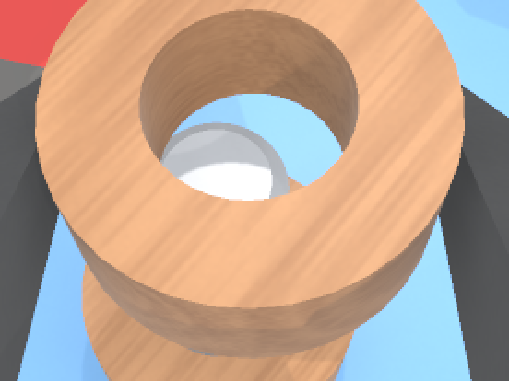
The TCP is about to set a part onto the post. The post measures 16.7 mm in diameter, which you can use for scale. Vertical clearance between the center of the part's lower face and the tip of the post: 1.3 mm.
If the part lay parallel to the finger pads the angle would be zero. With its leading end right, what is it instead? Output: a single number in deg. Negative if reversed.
2
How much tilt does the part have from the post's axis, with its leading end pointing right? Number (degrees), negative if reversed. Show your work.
Leading end at (252, 174)
10 mm back along its center line: (250, 132)
If it were straight, that would be at (253, 133)
The difference has a component of 3.4 px left
At about 9.88 px/mm, that's 3.4 / 9.88 = 0.3 mm
Its top leans asin(0.3 / 10) = 2° that way, so its leading end points right
So: 2
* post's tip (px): (215, 179)
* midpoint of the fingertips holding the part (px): (252, 104)
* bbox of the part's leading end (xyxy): [71, 24, 436, 358]
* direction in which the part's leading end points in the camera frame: [0.03, 0.50, 0.86]
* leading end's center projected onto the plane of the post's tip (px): (252, 180)
